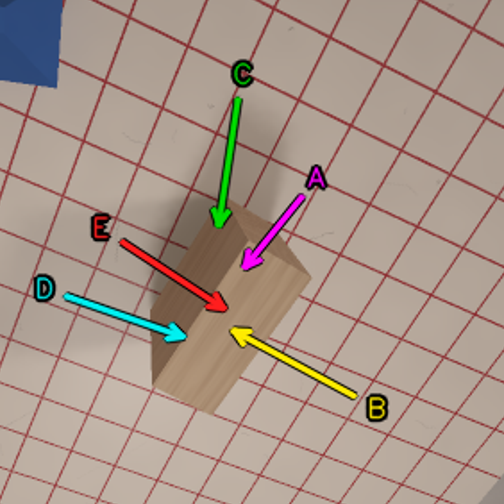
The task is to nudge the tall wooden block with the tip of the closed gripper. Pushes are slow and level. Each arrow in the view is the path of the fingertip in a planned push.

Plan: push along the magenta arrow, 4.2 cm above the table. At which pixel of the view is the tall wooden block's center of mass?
(217, 296)

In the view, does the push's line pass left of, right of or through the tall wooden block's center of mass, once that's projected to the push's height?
Through it

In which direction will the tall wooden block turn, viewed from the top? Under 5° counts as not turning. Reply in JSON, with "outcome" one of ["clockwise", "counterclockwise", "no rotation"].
{"outcome": "no rotation"}
